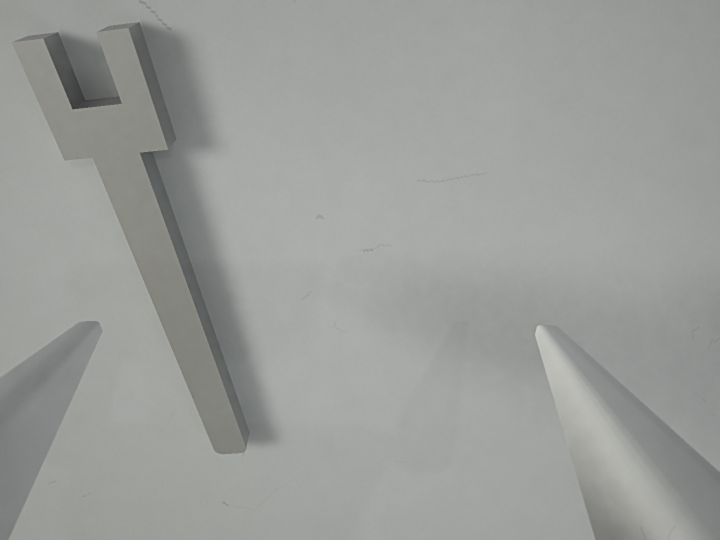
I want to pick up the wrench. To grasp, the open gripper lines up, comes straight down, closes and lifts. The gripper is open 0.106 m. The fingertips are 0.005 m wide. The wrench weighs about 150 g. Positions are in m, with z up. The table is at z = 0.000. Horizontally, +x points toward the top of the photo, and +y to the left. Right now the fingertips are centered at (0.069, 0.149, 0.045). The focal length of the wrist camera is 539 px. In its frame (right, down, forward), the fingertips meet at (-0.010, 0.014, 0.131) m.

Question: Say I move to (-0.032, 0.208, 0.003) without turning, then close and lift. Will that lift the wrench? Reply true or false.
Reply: false
